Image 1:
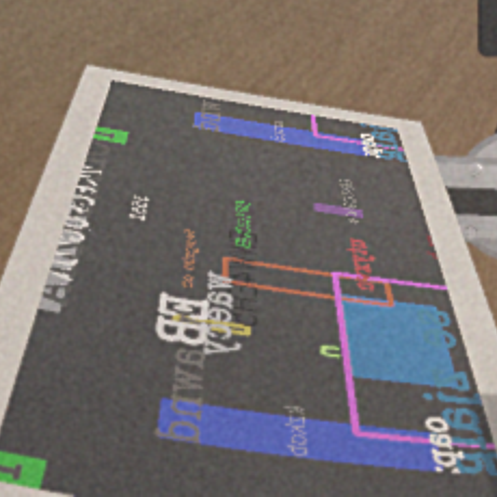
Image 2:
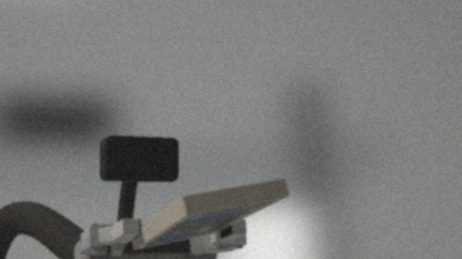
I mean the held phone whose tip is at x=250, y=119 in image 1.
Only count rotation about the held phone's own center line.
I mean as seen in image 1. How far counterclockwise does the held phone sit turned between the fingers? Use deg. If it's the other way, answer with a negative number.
-10.8
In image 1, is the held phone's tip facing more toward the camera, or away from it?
Away
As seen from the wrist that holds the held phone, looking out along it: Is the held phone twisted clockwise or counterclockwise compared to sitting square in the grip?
Clockwise
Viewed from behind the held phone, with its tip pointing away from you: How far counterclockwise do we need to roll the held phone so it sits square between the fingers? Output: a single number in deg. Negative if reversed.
+10.8
